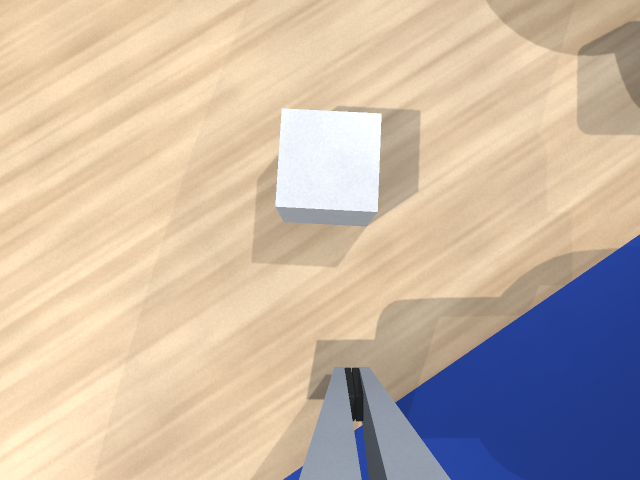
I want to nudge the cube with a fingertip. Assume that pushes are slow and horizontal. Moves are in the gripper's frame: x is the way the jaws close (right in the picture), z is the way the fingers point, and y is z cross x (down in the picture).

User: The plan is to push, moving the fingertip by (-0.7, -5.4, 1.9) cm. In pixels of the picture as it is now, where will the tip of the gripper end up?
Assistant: (328, 208)

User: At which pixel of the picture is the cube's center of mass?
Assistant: (328, 172)

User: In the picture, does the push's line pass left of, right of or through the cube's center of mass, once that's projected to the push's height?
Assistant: Through it

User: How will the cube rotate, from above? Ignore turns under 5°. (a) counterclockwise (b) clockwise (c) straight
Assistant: c

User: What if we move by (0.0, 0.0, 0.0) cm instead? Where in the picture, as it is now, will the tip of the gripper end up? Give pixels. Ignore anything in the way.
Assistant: (352, 379)
